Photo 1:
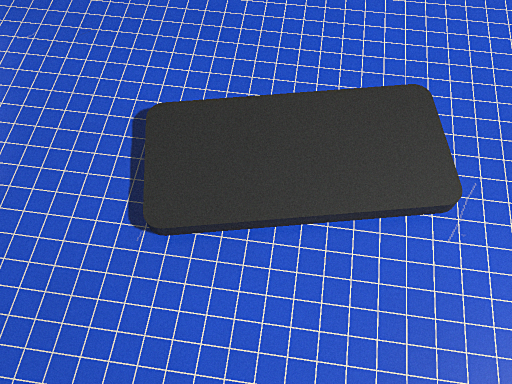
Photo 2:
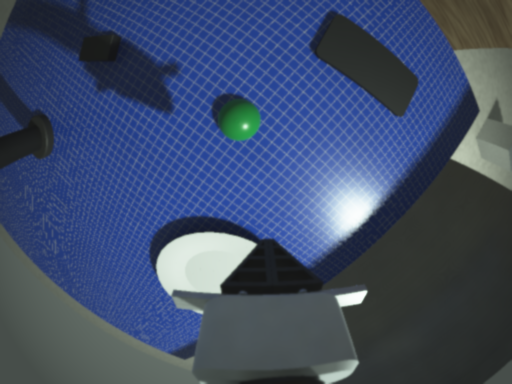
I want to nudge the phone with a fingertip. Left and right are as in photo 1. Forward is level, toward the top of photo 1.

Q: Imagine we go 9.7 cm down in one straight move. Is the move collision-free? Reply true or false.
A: true
